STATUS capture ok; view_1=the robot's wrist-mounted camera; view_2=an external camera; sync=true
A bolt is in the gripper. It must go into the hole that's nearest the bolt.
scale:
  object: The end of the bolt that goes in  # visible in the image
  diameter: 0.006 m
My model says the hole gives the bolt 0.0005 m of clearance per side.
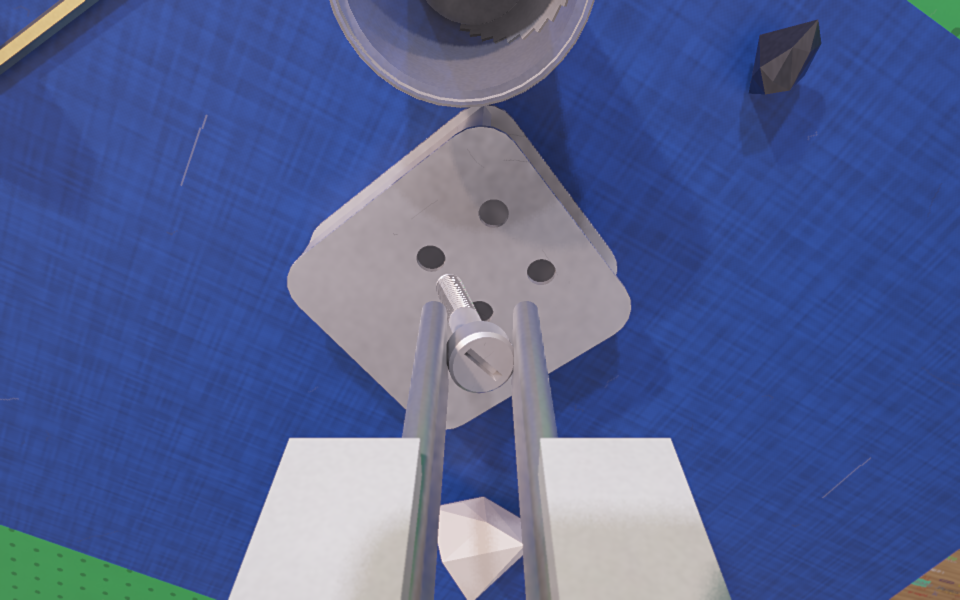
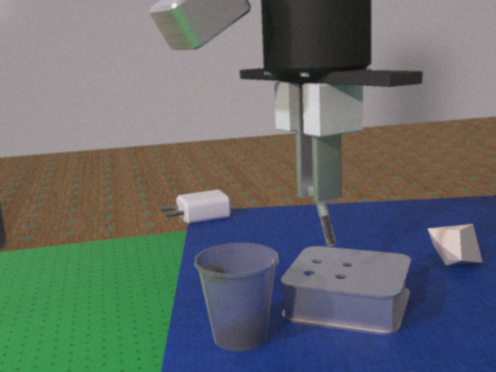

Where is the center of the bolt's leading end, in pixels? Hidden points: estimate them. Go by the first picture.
(448, 286)
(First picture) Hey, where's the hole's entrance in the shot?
(430, 258)
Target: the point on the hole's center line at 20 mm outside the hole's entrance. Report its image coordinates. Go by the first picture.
(422, 298)
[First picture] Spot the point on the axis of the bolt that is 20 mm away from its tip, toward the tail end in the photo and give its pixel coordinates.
(465, 324)
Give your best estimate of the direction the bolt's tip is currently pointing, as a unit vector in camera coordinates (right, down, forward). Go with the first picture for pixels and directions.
[-0.20, -0.38, 0.90]
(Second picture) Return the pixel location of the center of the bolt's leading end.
(331, 244)
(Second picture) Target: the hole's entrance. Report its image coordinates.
(341, 276)
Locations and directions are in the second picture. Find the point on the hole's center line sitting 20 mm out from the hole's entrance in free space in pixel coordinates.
(340, 244)
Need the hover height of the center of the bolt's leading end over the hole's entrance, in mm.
18.6 mm
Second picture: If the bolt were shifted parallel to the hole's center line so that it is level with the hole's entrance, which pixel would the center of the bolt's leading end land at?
(331, 274)
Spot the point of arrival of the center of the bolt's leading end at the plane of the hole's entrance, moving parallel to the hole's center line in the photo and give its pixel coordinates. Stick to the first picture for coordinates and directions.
(454, 250)
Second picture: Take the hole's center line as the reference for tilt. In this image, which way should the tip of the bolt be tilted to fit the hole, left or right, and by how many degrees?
Left, 13.2 degrees
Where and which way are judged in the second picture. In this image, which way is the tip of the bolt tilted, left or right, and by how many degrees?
Right, 13.2 degrees
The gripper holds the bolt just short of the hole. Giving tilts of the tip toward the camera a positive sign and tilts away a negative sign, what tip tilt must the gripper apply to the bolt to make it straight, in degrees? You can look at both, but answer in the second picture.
-6.4°
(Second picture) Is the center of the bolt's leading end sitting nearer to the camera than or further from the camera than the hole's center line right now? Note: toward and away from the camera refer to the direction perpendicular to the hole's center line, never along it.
further
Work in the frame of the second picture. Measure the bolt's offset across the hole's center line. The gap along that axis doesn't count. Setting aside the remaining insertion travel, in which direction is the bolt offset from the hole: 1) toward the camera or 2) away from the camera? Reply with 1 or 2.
2
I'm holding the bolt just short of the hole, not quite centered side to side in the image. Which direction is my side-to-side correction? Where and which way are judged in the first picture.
Leftward.
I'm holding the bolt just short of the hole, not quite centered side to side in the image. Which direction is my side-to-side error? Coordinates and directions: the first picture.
Rightward.
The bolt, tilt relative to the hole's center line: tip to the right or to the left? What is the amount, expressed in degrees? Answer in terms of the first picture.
left, 11.7 degrees
